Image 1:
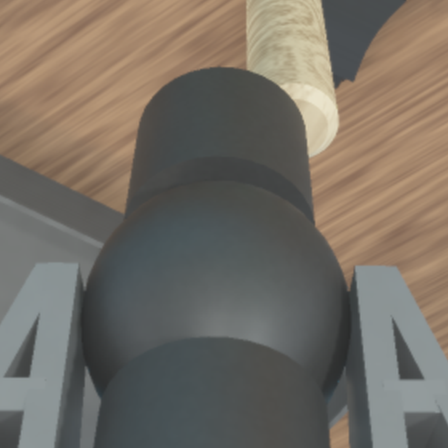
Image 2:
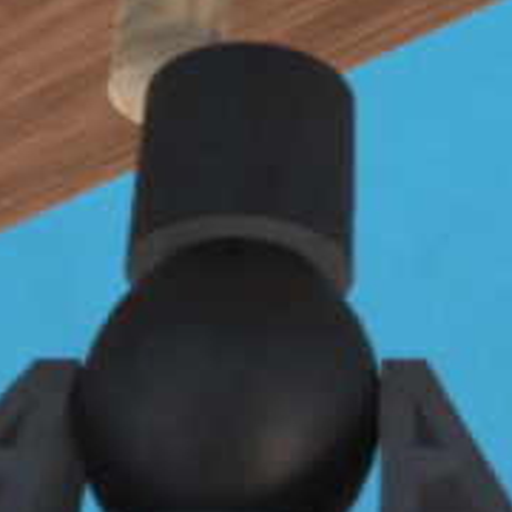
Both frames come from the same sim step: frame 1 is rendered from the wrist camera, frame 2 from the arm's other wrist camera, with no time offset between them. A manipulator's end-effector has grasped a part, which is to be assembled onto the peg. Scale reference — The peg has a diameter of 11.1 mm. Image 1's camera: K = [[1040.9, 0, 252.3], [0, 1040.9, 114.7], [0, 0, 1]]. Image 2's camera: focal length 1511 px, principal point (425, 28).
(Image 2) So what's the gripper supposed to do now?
Move the part 8.3 mm left and 2.4 mm to the far side. Then push it straight on.
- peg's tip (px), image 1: (293, 128)
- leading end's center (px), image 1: (222, 139)
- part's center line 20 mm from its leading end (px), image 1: (219, 243)
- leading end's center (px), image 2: (251, 103)
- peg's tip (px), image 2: (164, 105)
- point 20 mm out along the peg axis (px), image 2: (144, 287)
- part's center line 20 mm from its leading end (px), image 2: (239, 287)
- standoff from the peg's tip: 0.7 mm
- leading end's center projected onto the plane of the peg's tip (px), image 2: (251, 97)
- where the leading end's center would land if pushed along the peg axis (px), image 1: (222, 136)

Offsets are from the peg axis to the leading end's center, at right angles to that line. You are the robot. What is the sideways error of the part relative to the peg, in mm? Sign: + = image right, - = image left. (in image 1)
-8.6 mm

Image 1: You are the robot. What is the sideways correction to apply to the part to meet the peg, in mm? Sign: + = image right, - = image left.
+8.6 mm
